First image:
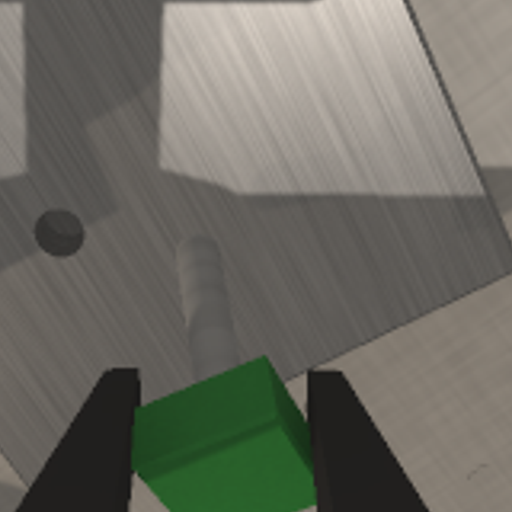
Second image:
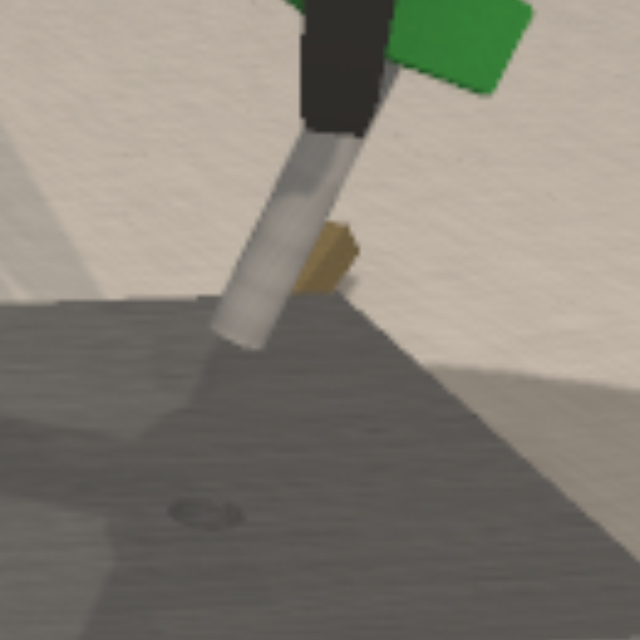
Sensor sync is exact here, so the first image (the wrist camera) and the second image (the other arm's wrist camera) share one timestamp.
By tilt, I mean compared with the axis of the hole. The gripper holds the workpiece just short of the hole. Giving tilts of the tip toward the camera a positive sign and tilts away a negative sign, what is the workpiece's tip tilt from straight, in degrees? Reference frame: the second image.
+5°

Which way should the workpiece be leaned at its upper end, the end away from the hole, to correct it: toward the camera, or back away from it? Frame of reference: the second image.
Toward the camera

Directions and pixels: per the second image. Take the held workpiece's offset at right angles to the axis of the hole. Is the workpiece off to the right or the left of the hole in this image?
The right

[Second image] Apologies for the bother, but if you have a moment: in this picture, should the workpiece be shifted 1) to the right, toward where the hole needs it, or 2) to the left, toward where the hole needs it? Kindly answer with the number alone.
2

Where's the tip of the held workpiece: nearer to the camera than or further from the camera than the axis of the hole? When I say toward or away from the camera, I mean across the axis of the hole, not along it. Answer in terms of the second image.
Further

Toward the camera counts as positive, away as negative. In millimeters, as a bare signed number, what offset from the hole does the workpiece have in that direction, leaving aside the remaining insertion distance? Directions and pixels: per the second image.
-18.0
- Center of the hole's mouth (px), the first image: [59, 233]
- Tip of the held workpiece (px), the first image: [197, 251]
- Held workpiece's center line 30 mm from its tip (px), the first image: [228, 434]
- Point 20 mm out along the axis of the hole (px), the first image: [36, 292]
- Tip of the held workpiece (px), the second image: [235, 334]
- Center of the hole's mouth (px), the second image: [205, 513]
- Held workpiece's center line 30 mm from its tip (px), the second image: [384, 30]
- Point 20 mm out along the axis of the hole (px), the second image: [227, 290]
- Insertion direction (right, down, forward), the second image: [-0.02, 0.94, 0.33]
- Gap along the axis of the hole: 9.5 mm
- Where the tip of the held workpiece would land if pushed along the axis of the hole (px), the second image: [226, 431]
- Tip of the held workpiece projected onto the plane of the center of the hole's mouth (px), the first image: [199, 226]

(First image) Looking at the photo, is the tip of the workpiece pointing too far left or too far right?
It's pointing too far left.

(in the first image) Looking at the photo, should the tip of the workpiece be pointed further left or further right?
It should be pointed further right.
